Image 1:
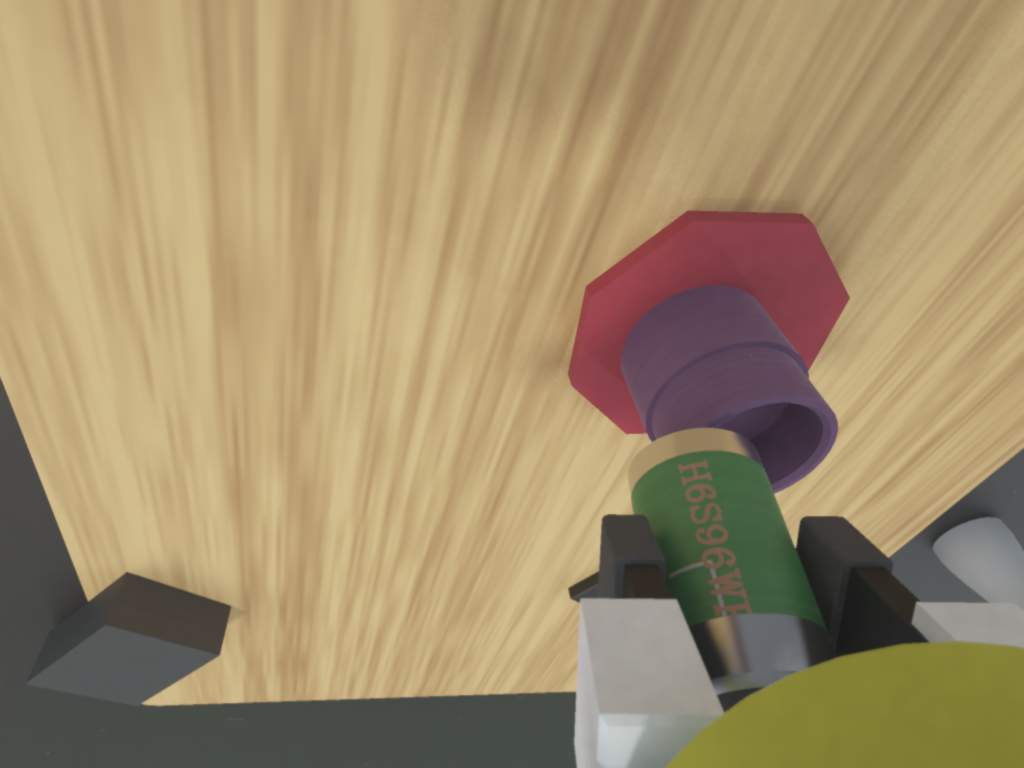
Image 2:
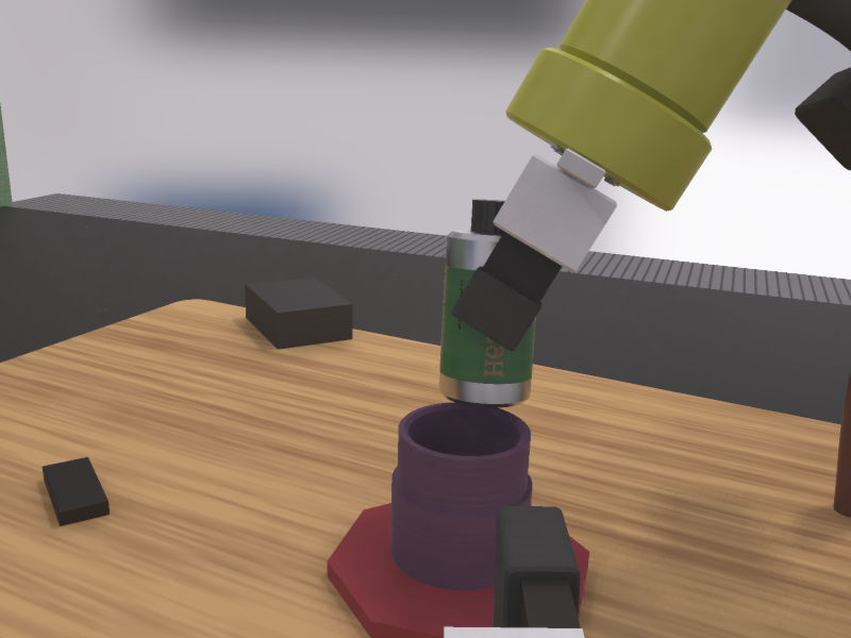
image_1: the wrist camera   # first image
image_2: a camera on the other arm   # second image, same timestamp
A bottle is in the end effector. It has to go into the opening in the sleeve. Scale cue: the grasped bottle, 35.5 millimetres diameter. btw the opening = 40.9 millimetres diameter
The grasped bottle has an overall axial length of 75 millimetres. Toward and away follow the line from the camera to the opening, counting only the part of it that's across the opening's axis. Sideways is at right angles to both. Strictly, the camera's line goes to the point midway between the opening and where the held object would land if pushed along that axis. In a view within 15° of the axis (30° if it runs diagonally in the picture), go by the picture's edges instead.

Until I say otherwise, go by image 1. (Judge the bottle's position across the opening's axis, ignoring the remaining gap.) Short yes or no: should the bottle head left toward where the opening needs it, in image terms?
No
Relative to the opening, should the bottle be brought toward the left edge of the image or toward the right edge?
It should be brought toward the right edge.
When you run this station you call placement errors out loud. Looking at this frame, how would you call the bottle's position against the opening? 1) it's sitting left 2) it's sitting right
1
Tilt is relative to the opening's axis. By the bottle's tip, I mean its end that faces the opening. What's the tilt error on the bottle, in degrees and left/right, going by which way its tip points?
7° right
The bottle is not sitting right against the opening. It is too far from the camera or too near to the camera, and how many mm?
Too near to the camera, by 15 mm.
